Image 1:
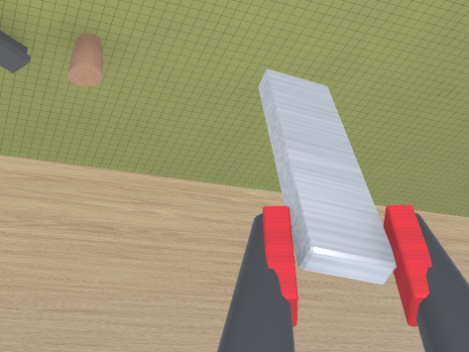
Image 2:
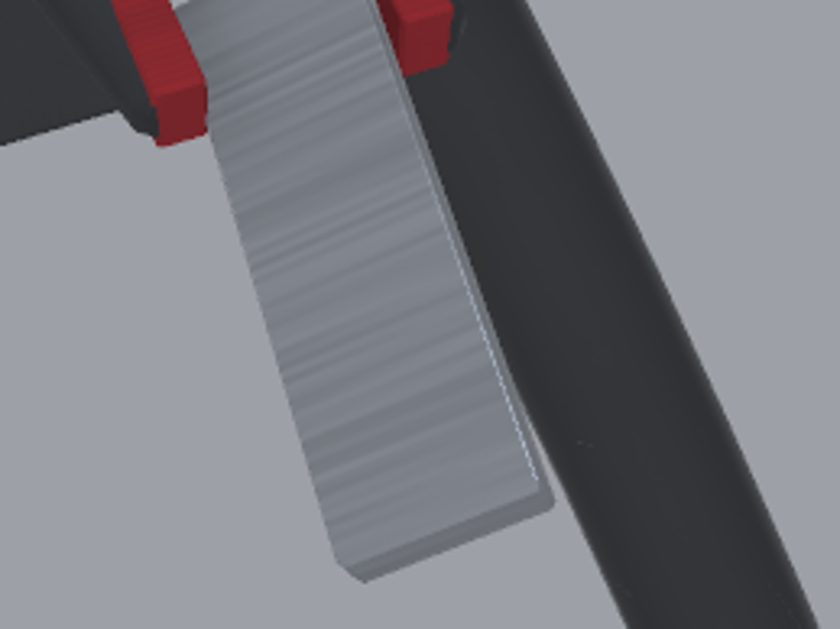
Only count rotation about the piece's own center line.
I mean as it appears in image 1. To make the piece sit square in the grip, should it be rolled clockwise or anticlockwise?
Anticlockwise

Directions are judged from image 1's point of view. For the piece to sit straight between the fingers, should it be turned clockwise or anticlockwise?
Anticlockwise

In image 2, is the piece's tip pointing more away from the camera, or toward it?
Toward

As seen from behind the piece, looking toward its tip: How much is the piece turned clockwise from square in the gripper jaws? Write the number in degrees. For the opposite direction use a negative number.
22
